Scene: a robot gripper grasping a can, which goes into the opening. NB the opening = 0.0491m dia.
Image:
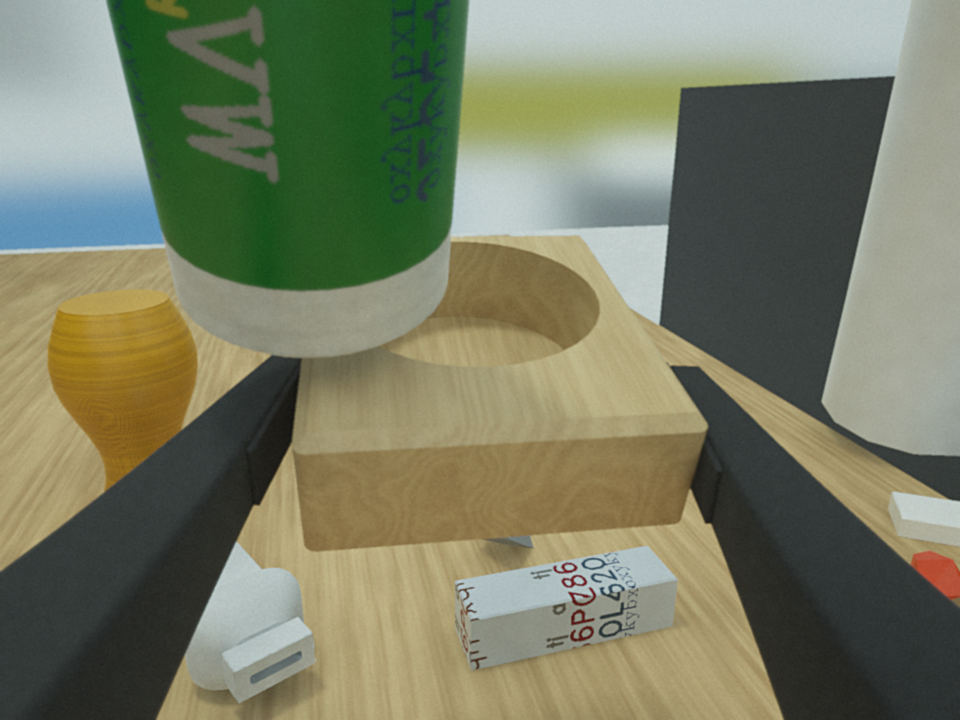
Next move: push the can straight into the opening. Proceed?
No. Tilt the can's back end 9° away from the camera, pivoting on its leading end. Move the can 26 mm right and 16 mm away from the camera. Then guide it straight in.
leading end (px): [317, 279]
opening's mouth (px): [468, 294]
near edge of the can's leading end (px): [305, 357]
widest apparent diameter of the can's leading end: 241 px
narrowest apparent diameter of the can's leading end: 138 px
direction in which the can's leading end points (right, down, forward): [-0.09, 0.74, 0.66]
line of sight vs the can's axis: 55°
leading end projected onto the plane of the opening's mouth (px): [322, 339]
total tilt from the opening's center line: 9°
